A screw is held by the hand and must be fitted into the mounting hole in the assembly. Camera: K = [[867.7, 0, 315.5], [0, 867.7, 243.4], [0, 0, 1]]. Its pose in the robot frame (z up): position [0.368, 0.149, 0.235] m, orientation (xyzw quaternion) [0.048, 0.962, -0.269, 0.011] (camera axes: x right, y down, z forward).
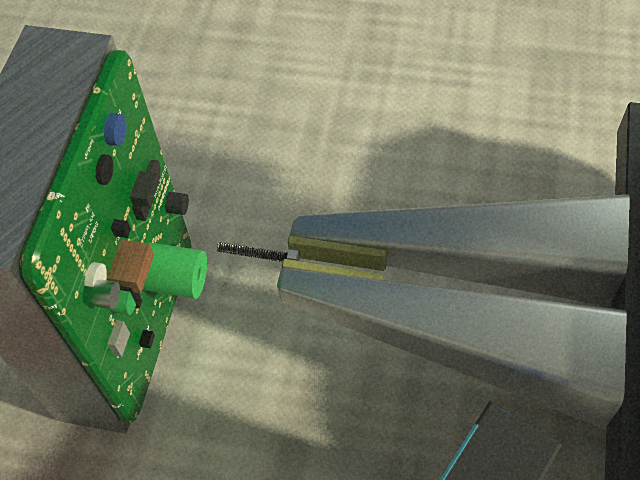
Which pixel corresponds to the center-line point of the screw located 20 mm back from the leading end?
[290, 258]
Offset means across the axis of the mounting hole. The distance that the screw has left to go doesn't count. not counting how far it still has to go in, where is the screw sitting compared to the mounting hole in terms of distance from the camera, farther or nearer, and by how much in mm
farther, 8.1 mm
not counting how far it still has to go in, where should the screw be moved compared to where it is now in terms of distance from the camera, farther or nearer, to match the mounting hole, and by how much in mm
nearer, 8.1 mm
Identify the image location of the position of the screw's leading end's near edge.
[217, 246]
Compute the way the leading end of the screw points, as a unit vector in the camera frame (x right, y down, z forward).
[-0.98, -0.15, 0.12]
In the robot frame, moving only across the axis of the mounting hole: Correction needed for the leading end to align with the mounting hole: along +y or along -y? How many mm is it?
+y, 10.5 mm
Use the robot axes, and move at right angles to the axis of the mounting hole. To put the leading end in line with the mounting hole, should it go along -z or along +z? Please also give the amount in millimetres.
+z, 3.4 mm
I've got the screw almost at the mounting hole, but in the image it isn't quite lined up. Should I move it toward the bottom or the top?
bottom
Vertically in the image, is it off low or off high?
High
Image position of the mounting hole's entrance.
[199, 274]
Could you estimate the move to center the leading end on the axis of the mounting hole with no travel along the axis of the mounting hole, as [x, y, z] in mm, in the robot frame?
[3.1, 10.5, 3.4]
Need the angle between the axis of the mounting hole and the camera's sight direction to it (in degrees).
74.6°
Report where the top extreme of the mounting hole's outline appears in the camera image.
[200, 268]
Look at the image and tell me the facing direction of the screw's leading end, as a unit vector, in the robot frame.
[0.96, -0.27, 0.02]
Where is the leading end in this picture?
[218, 246]
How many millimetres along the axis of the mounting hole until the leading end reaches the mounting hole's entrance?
1.6 mm
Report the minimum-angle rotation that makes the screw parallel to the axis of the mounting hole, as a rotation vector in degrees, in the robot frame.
[0, 1, -1]
